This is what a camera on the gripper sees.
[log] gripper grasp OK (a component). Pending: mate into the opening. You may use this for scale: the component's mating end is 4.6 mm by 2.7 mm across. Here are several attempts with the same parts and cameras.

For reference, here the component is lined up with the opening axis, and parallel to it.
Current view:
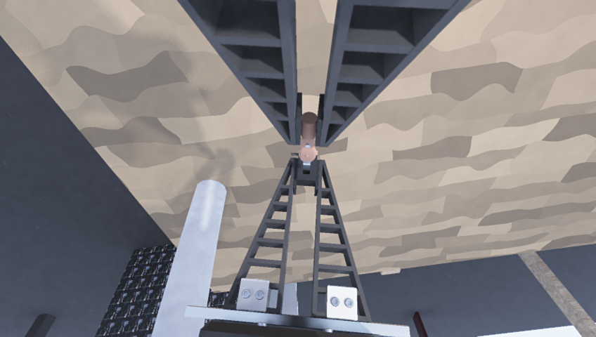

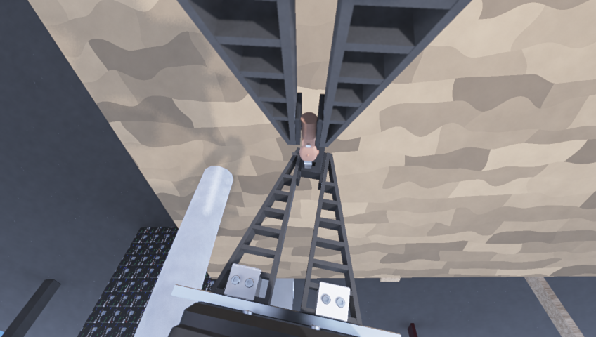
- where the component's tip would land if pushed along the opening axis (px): (308, 167)

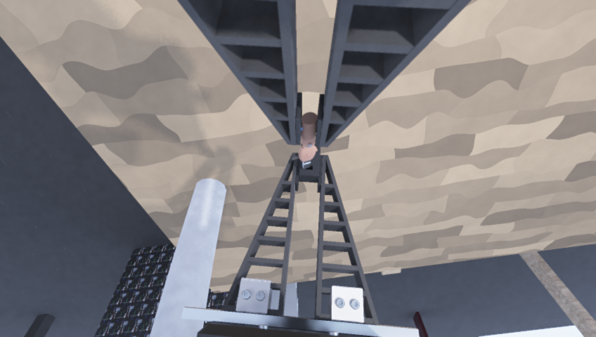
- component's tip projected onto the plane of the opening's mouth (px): (306, 167)

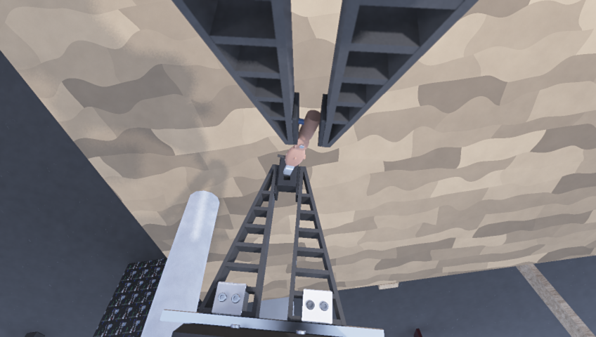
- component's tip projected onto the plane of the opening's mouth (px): (287, 181)
